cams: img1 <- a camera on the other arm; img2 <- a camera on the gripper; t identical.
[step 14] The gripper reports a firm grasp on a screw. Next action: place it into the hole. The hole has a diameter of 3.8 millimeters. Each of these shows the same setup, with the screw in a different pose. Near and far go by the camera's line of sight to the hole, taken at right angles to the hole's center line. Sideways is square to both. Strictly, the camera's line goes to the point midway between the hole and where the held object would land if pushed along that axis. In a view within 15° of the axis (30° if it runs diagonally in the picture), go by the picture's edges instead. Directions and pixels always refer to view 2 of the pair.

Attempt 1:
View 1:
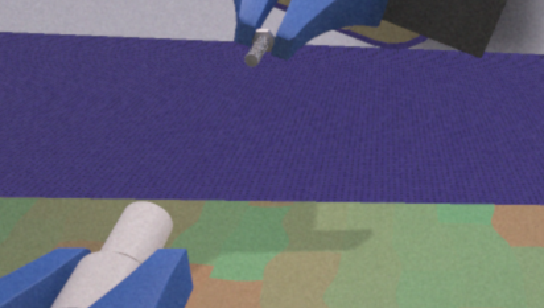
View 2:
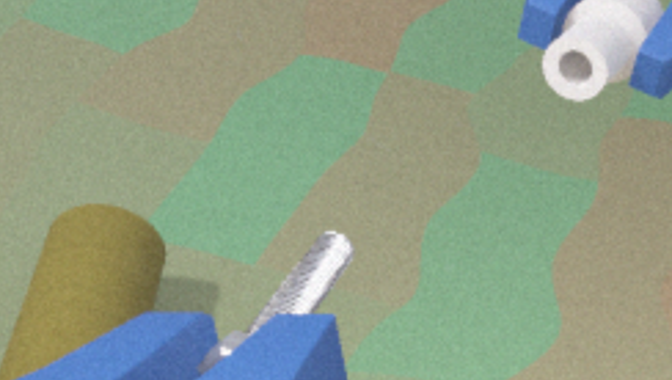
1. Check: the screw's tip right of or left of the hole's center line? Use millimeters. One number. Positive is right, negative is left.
-3

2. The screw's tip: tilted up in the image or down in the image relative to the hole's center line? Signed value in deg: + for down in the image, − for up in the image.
-9
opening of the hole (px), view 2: (575, 68)

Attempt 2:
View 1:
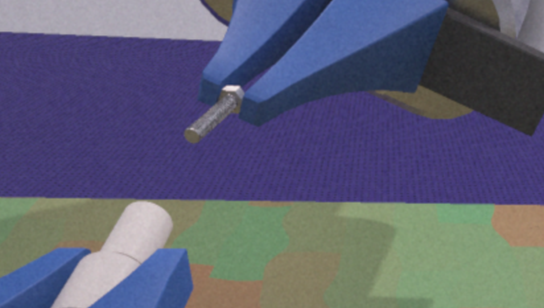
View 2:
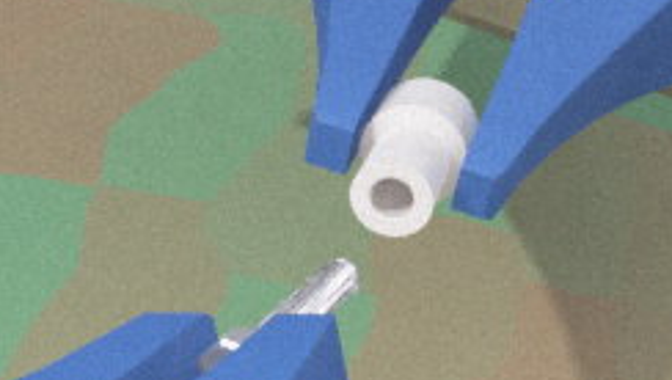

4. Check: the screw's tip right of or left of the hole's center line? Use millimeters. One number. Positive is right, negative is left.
-1

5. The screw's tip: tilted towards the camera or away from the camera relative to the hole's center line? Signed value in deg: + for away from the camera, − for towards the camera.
-7
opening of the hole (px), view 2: (391, 199)
